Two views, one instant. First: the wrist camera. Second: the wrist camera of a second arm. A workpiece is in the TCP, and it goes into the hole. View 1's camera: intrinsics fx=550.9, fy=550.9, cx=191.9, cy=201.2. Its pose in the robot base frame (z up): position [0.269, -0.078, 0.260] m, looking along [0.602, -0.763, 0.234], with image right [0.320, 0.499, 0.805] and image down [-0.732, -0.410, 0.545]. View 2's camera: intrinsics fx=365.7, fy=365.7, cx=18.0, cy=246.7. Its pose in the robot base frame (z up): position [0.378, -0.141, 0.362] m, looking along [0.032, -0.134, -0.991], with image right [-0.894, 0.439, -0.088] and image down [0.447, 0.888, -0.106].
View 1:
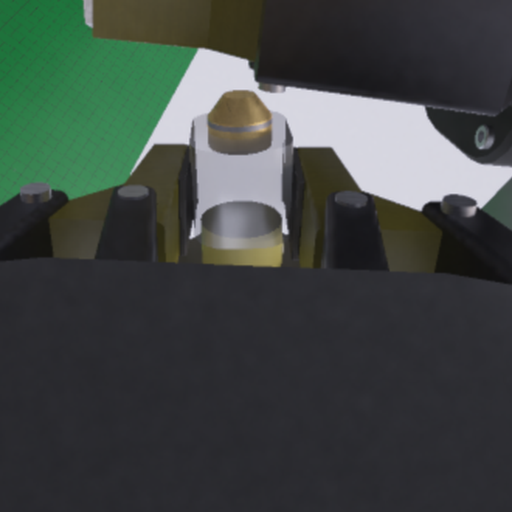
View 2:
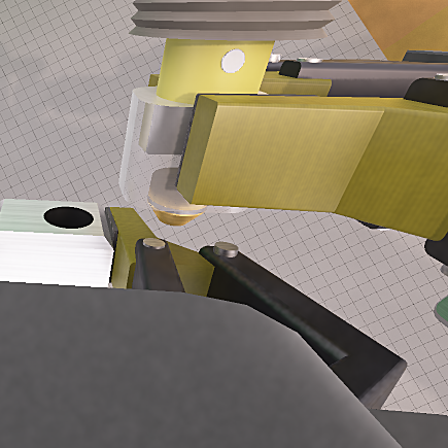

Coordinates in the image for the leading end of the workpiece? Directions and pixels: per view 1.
(239, 94)
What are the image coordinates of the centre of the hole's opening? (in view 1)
(158, 28)
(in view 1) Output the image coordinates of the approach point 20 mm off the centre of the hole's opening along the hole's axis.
(161, 119)
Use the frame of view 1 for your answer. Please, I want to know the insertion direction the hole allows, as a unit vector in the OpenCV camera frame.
[-0.01, -0.91, -0.42]
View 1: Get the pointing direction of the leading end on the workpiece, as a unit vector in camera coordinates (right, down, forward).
[-0.05, -0.90, -0.43]
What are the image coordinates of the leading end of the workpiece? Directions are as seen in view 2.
(172, 219)
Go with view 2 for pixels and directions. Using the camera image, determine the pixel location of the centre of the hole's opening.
(68, 217)
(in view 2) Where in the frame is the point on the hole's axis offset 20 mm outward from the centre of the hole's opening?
(74, 144)
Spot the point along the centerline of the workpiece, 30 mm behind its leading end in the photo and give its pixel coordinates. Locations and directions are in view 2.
(210, 69)
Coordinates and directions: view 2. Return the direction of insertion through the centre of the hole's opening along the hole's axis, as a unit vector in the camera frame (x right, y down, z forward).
[-0.01, 0.86, 0.51]
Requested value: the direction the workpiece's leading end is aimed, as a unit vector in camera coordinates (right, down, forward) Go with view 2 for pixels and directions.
[0.01, 0.83, 0.55]
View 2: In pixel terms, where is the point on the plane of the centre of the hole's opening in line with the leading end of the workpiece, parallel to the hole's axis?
(163, 252)
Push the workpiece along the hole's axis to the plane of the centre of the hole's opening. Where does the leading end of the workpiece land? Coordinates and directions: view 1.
(240, 44)
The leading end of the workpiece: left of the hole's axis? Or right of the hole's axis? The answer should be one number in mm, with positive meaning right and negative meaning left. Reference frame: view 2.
25
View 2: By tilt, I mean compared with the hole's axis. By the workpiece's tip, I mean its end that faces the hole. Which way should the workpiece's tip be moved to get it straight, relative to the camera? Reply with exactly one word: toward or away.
toward
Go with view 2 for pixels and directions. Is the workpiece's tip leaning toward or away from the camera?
It's leaning away from the camera.
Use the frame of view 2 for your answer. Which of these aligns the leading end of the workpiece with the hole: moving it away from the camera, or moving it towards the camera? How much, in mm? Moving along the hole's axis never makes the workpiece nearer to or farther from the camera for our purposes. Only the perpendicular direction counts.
Away, 12 mm
